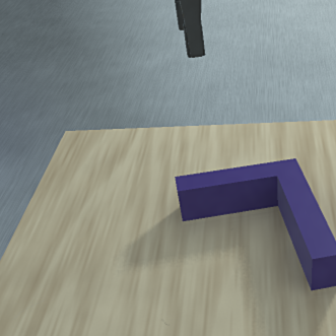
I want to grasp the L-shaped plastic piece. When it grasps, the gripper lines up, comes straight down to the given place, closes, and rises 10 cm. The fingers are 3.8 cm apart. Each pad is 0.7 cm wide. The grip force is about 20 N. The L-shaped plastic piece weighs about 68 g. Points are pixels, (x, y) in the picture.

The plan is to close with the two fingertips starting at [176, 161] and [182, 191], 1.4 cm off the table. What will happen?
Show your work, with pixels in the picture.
Way in: a finger hits the L-shaped plastic piece at [187, 182].
Answer: A finger hits the L-shaped plastic piece on the way in.
